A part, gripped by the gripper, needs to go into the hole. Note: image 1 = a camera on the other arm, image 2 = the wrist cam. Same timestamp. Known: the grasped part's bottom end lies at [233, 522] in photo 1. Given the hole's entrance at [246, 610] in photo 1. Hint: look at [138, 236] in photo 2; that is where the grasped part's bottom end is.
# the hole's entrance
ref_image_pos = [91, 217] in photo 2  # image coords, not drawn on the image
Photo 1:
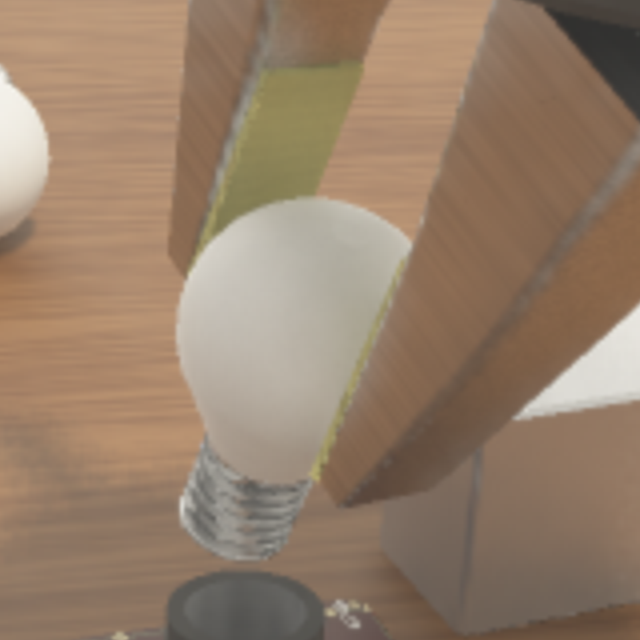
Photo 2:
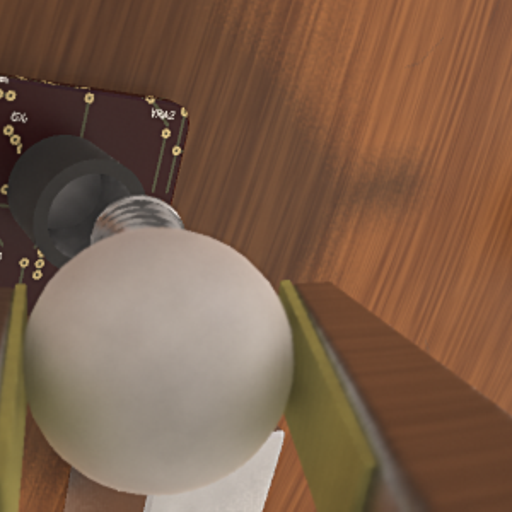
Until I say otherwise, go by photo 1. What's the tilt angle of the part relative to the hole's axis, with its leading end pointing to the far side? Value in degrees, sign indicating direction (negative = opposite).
15
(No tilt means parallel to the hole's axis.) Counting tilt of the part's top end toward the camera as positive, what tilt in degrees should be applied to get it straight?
-15°
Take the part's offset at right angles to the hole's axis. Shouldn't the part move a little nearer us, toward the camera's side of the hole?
Yes
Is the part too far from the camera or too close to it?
Too far from the camera, by 2.3 mm.
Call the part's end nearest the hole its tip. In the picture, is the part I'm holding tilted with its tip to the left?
Yes
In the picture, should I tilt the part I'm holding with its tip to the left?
No
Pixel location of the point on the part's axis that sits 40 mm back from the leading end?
[333, 276]
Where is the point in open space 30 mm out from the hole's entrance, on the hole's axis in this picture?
[259, 388]
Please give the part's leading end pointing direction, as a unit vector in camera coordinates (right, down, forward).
[-0.34, 0.74, 0.58]
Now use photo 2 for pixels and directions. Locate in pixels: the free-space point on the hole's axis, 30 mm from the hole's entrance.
[178, 298]
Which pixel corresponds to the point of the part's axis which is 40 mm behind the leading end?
[165, 407]
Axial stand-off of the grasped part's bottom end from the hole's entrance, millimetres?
10.8 mm
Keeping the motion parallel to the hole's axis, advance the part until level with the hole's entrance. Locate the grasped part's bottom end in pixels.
[109, 211]
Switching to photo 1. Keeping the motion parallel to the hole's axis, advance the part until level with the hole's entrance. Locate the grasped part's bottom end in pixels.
[228, 600]
